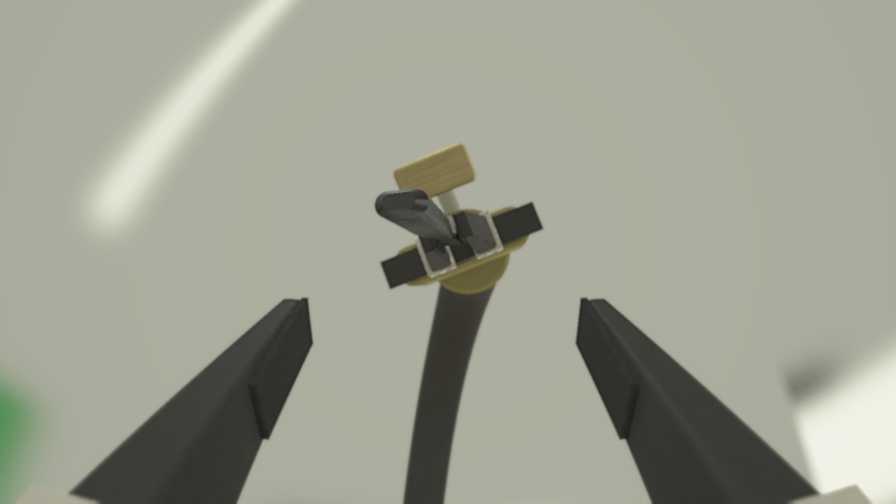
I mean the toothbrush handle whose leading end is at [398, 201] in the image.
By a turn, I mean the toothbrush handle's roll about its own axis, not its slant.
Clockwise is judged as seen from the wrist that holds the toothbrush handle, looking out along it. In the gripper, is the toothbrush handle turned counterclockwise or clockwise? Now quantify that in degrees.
Counterclockwise, 16°

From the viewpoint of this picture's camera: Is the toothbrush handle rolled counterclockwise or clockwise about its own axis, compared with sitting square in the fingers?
Clockwise

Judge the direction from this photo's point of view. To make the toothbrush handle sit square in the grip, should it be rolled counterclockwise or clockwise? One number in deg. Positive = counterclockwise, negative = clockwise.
16
